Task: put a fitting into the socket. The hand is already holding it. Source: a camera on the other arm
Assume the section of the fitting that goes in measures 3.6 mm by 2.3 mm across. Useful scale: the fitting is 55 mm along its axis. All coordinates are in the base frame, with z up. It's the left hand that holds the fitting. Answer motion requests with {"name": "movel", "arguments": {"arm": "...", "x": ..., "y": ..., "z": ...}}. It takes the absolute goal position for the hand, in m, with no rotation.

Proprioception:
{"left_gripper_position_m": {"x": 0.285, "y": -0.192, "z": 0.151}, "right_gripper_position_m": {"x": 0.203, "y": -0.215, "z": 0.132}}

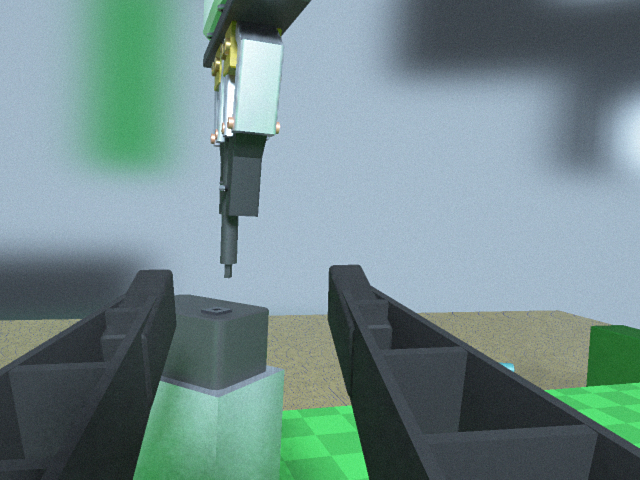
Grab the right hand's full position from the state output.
{"x": 0.203, "y": -0.215, "z": 0.132}
